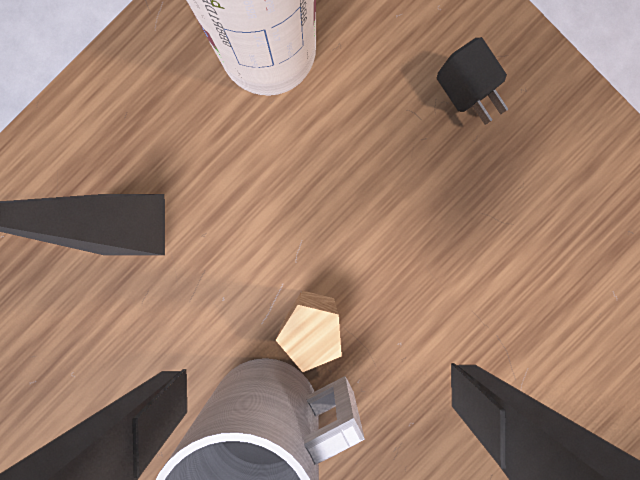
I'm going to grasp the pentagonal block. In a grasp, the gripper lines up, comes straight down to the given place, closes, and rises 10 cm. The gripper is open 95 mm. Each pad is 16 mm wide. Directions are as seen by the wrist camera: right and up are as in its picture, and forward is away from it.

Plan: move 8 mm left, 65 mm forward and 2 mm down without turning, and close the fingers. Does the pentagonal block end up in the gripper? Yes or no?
Yes

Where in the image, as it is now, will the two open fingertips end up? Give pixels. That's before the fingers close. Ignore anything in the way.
(226, 334) and (385, 331)
